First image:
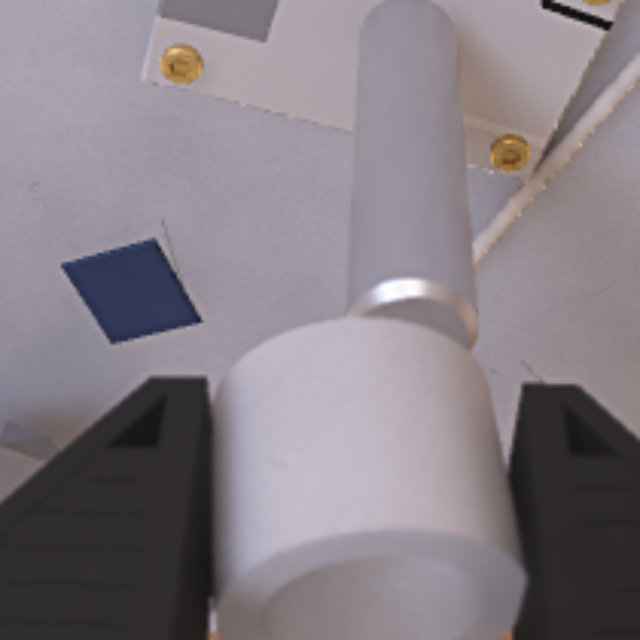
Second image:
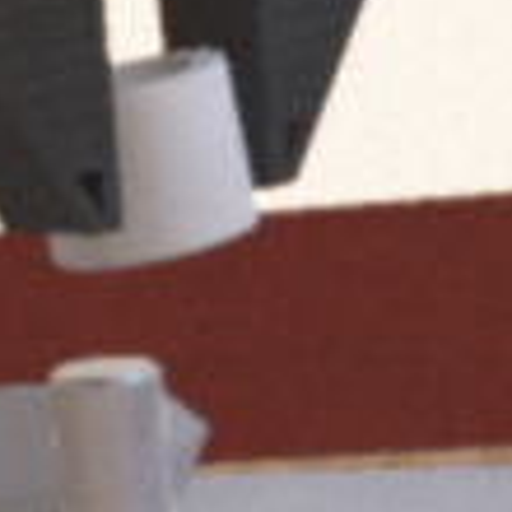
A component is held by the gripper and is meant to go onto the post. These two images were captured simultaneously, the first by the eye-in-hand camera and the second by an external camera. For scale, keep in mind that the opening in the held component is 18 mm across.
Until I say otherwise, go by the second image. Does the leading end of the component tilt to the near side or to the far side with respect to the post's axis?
Far side
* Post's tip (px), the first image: [412, 337]
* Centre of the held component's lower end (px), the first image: [350, 412]
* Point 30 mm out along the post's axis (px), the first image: [416, 586]
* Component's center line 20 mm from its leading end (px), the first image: [372, 608]
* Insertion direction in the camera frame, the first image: [-0.02, -0.77, 0.63]
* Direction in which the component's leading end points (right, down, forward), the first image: [-0.13, -0.80, 0.59]
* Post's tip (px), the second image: [102, 367]
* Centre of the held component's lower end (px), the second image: [155, 239]
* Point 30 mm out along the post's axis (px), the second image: [77, 127]
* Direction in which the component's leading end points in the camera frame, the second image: [0.24, 0.95, 0.20]
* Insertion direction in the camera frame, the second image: [0.13, 0.98, 0.17]
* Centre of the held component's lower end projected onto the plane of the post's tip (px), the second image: [168, 360]
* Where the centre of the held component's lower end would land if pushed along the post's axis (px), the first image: [354, 297]

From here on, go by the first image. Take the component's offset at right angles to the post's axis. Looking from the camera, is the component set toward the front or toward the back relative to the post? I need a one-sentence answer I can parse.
It is set toward the front.

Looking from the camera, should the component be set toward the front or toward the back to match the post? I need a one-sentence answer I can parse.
It should be set toward the back.

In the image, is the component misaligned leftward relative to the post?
Yes

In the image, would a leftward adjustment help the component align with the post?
No

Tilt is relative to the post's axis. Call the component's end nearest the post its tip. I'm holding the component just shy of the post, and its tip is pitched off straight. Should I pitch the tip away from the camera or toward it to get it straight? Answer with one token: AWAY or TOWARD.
AWAY
